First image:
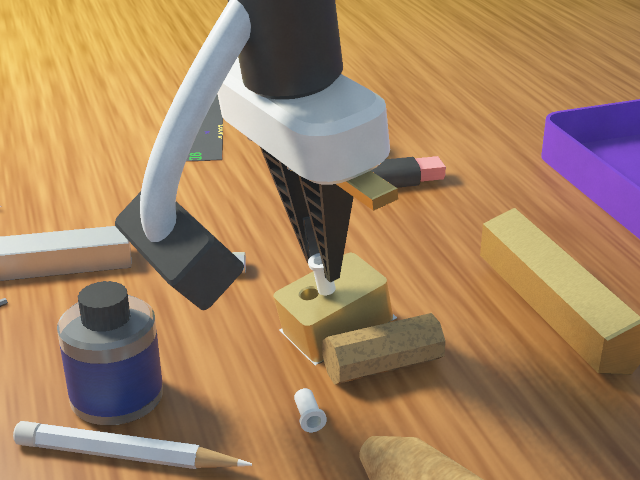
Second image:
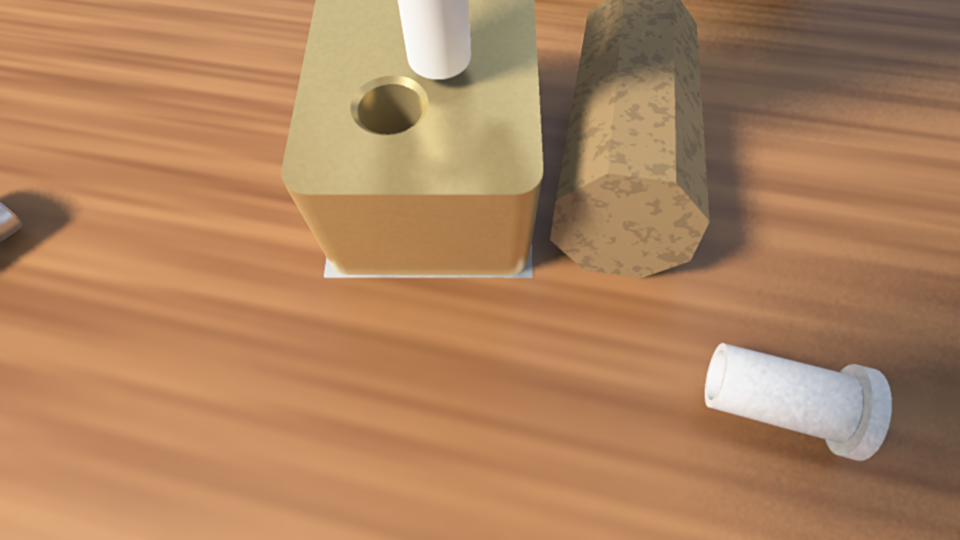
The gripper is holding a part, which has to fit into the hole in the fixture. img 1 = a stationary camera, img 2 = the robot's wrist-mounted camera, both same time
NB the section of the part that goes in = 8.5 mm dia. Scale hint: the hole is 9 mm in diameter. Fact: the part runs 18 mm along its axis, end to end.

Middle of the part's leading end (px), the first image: (326, 289)
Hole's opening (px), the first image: (309, 293)
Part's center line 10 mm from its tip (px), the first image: (323, 273)
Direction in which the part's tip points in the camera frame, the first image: [0.18, 0.79, 0.58]
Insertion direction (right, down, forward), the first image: [0.17, 0.79, 0.59]
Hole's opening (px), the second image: (389, 104)
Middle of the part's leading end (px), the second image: (439, 55)
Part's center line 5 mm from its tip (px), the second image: (436, 24)
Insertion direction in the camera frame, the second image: [0.01, 0.43, 0.90]
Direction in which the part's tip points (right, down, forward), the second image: [0.01, 0.43, 0.90]
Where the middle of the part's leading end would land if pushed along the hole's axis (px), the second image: (440, 70)
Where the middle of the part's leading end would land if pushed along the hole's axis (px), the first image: (327, 293)

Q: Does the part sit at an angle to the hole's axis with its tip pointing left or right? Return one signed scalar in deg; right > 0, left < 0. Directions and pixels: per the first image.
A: 0

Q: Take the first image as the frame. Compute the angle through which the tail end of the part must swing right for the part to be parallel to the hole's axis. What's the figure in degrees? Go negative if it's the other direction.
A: 0

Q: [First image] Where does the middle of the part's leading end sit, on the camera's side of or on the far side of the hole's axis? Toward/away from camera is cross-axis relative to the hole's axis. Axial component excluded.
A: Camera's side

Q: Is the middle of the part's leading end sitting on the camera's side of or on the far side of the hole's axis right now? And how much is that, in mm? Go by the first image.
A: 3.5 mm to the camera's side

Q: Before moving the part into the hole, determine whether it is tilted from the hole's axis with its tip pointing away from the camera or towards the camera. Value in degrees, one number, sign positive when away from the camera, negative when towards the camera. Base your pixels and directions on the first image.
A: 0

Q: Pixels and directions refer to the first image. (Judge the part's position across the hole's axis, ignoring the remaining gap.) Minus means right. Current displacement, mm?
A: -8.5 mm

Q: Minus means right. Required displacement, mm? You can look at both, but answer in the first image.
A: 8.5 mm
